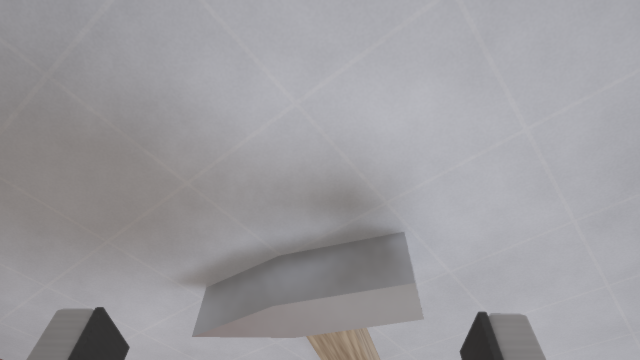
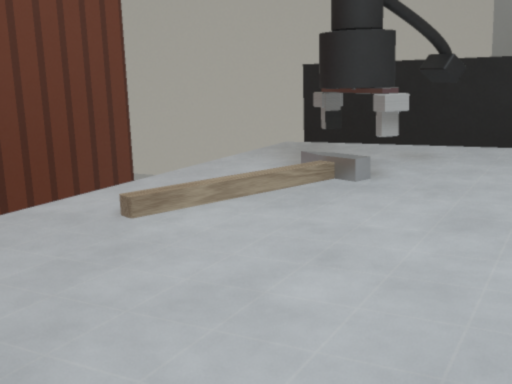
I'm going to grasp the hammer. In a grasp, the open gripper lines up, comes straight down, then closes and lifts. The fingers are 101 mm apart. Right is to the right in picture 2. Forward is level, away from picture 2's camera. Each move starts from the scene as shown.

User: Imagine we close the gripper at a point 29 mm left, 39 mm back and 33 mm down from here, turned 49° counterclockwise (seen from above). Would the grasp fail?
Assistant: No

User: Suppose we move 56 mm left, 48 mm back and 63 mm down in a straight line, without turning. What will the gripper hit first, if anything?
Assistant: The hammer

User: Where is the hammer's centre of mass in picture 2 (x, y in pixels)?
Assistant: (323, 168)

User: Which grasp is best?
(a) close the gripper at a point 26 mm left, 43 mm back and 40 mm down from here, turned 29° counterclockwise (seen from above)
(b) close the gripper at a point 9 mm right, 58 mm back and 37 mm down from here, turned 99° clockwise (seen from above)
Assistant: (a)

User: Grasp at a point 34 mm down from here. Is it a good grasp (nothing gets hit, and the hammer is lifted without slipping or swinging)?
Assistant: No

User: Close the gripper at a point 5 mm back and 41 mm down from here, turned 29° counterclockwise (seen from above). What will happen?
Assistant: The fingers miss it, and close on air.

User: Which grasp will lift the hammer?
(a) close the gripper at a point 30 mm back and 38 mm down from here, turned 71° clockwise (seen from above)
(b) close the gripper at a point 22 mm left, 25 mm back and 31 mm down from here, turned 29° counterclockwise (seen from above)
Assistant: (a)

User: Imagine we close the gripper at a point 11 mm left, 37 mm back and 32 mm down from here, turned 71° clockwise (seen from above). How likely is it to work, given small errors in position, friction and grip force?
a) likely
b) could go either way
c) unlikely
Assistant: a

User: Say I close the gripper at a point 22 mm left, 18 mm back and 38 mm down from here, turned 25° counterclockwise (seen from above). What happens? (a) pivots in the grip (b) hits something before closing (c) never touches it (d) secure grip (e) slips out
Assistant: b

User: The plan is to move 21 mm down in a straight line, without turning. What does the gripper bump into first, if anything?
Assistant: Nothing

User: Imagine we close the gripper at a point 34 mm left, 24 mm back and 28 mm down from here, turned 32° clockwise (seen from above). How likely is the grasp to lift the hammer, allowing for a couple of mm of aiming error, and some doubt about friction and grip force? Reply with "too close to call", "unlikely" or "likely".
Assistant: too close to call

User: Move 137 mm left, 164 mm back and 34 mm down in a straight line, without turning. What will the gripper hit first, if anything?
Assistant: The hammer

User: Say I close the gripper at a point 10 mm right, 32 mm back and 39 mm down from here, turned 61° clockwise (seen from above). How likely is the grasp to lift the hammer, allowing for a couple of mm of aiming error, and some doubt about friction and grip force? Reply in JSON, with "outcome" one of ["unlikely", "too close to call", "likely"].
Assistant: {"outcome": "likely"}

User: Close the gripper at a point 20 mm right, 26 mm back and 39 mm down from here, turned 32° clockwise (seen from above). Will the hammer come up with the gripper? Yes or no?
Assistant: No
